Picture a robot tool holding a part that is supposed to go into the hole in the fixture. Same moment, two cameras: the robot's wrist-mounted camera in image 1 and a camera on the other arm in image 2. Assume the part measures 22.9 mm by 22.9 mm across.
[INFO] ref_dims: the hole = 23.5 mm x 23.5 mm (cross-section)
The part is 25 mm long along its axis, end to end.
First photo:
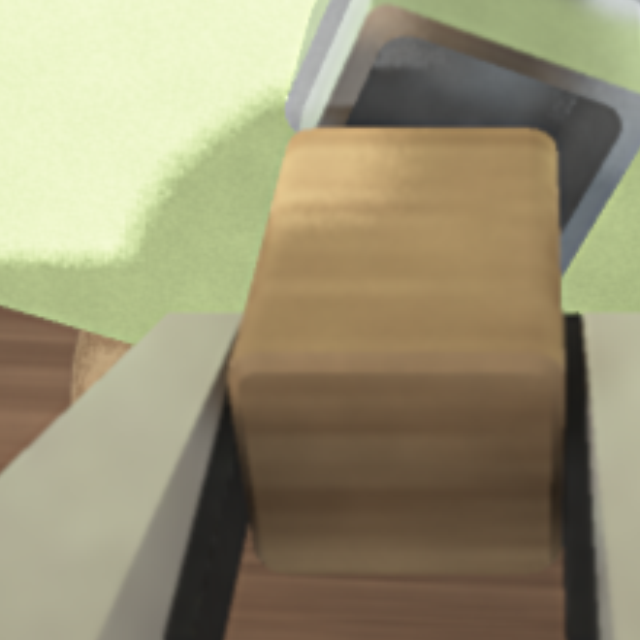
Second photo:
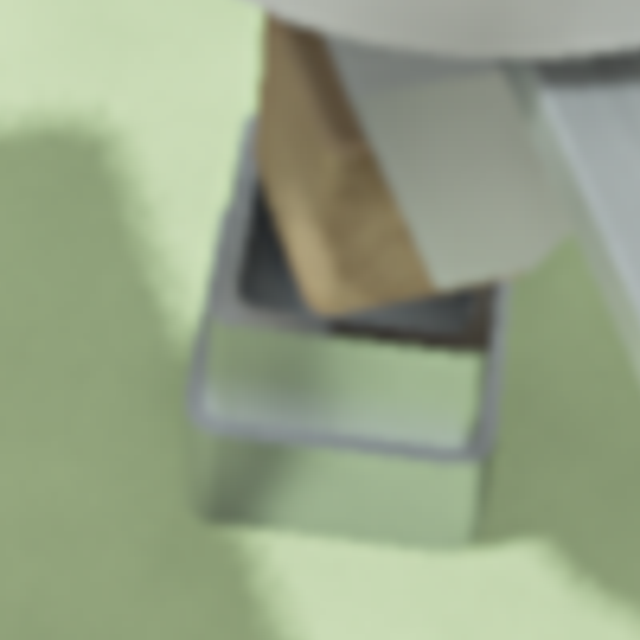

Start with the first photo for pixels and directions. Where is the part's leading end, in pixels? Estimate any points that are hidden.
(426, 224)
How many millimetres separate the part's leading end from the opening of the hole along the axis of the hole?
6.2 mm
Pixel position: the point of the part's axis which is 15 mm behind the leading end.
(412, 362)
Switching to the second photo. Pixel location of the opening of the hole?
(363, 230)
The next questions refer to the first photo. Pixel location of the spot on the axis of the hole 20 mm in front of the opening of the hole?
(452, 338)
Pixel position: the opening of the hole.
(463, 166)
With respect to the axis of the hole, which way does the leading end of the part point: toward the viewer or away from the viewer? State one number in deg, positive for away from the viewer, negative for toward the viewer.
0
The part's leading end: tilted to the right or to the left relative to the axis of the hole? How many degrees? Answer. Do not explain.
0°
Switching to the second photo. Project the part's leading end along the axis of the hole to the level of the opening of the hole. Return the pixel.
(385, 250)
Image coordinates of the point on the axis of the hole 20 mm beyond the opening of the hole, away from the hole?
(378, 98)
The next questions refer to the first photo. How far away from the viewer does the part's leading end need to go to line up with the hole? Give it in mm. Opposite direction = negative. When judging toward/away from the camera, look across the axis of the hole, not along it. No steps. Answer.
-1.6
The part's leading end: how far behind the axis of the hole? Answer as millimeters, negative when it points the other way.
1.6
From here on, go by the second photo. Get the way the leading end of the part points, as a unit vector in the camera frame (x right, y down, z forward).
[-0.07, 0.64, 0.77]
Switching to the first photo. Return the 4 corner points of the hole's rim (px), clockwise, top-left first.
(389, 27), (632, 114), (528, 290), (301, 216)
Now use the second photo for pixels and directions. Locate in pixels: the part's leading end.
(390, 211)
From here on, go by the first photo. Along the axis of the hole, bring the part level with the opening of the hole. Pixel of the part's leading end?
(430, 177)
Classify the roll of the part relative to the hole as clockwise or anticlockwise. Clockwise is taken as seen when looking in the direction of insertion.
anticlockwise
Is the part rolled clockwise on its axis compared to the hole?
no
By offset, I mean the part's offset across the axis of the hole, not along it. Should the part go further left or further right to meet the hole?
right
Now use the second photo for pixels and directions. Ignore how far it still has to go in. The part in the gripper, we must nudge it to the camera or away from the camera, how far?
Away from the camera, 2.3 mm.
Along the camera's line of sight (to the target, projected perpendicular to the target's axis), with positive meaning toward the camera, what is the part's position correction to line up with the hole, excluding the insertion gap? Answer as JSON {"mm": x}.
{"mm": -2.3}
